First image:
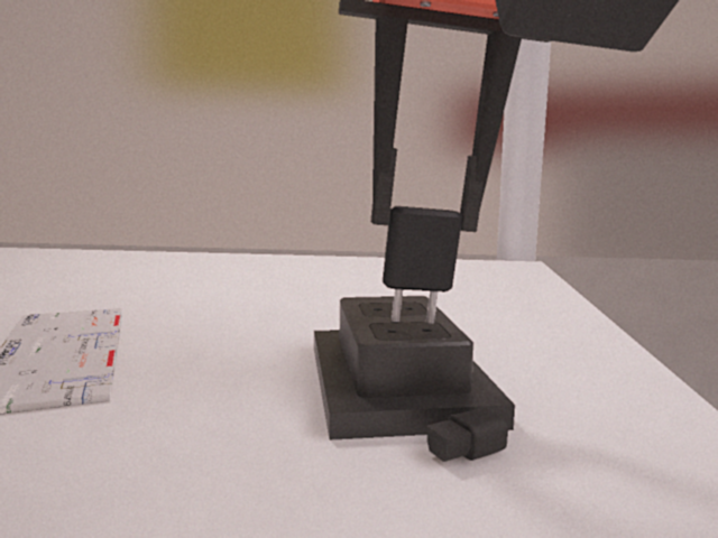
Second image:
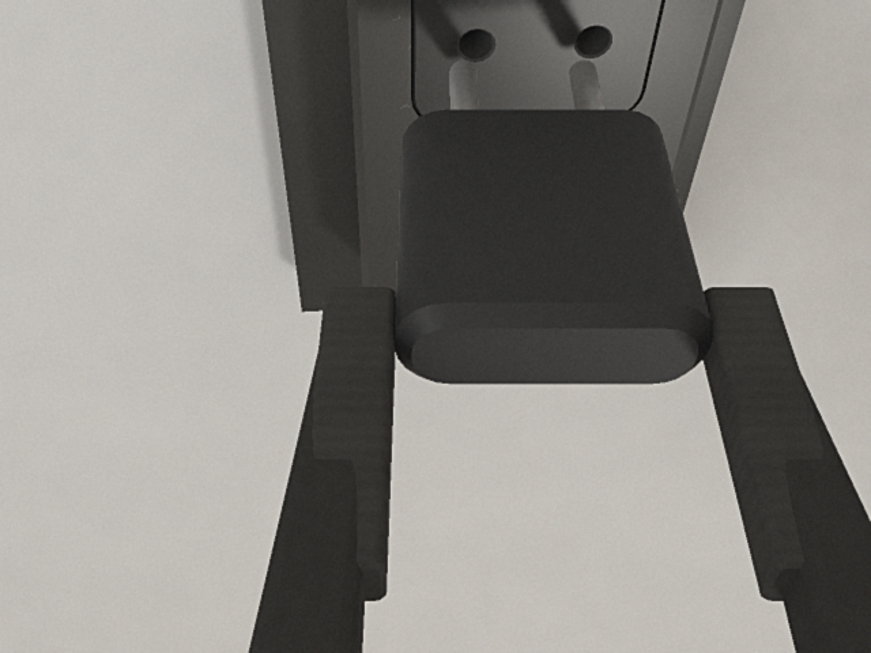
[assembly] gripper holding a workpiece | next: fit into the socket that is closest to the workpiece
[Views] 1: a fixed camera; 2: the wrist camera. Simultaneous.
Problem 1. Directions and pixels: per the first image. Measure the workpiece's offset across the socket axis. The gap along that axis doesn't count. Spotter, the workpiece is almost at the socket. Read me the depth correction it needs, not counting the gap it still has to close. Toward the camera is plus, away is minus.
+2.7 mm
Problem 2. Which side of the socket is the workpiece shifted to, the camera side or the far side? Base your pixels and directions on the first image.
The far side, 2.7 mm.
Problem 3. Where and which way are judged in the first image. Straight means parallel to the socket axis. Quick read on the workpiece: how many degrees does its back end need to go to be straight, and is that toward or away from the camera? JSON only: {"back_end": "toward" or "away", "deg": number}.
{"back_end": "away", "deg": 1.8}
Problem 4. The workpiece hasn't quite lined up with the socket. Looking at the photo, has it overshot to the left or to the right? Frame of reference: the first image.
It has overshot to the right.
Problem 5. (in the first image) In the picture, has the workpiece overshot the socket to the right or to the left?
It has overshot to the right.
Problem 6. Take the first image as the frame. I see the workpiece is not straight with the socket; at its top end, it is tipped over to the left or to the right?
It is tipped to the right.
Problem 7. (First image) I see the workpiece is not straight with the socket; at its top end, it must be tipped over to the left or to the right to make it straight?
It must be tipped to the left.
